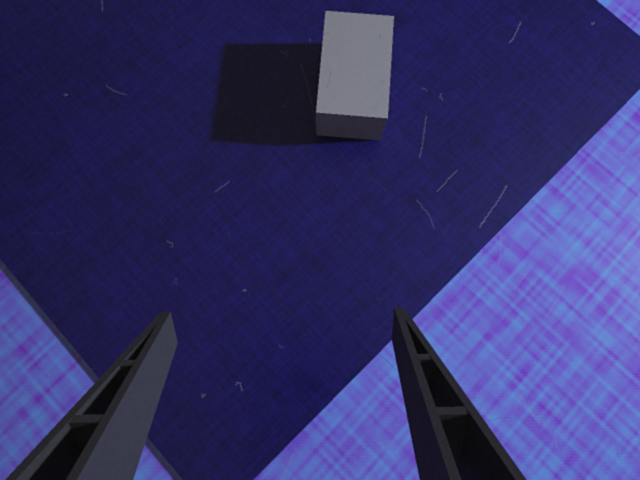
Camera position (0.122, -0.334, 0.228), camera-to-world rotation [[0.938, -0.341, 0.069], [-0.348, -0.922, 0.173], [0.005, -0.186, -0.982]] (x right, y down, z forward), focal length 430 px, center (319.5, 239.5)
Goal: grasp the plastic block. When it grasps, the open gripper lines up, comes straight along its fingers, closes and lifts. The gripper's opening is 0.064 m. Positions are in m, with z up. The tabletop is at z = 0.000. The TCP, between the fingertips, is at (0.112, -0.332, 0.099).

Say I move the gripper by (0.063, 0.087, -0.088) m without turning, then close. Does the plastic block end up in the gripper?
Yes

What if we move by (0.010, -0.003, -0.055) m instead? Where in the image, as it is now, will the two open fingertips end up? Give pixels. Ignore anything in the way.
(243, 323) and (395, 320)

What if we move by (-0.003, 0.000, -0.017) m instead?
(182, 330) and (375, 326)

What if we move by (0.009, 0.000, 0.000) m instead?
(204, 316) and (421, 312)

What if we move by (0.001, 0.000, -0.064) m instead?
(224, 324) and (370, 321)
